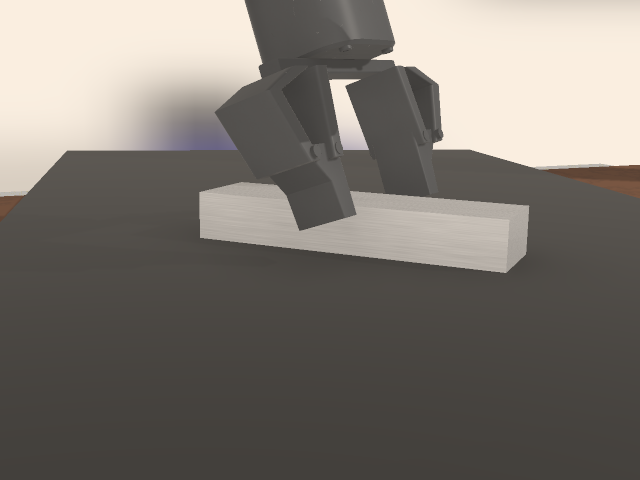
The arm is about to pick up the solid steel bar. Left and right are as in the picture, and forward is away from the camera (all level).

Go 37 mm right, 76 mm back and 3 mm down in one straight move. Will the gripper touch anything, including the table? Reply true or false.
true
